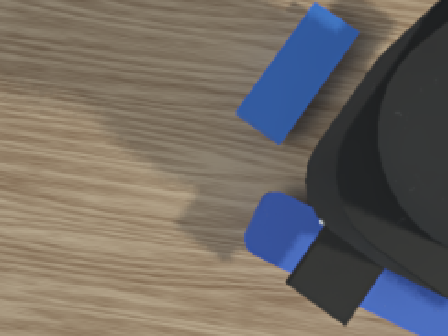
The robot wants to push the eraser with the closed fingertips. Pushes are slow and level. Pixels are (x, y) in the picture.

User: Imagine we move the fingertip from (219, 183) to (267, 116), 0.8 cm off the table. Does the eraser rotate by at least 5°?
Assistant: No.
